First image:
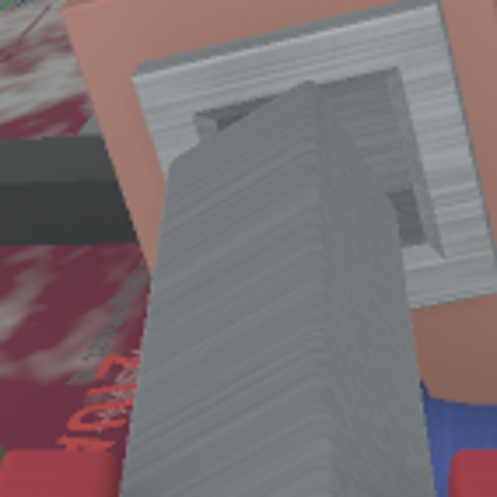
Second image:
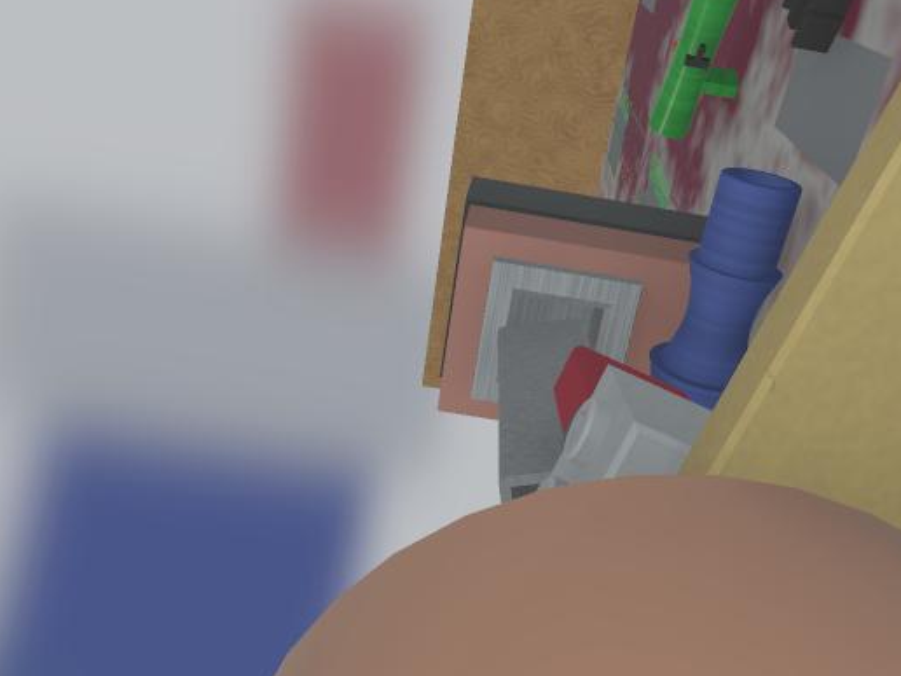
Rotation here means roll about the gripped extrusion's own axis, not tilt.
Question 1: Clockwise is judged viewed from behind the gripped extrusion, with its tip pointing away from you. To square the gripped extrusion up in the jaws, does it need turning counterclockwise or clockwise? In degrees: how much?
32° clockwise
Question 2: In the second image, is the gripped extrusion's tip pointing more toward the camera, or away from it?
Away
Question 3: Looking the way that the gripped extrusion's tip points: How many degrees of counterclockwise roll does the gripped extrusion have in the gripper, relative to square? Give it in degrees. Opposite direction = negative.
32
